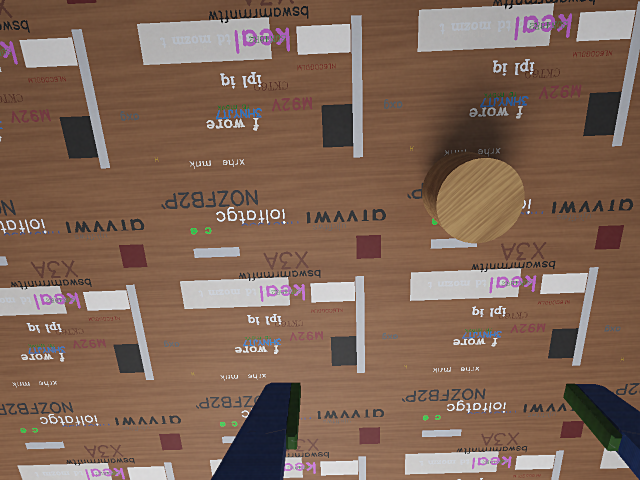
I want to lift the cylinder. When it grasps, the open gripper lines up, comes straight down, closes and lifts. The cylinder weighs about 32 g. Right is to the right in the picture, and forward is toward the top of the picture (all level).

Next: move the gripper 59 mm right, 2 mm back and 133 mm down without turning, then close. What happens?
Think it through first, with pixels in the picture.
Open fingertips: (417, 234) and (533, 235)
Their height above the table: 22 mm
Way in: clear.
The fingers overlap it by 11 mm from their tips.
They only catch its edge, so the first finger pushes it aside.
Answer: A finger catches its edge, and pushes it aside.

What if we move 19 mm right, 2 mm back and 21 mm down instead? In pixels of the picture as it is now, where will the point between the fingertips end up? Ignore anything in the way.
(474, 349)

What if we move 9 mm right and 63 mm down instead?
(412, 283)
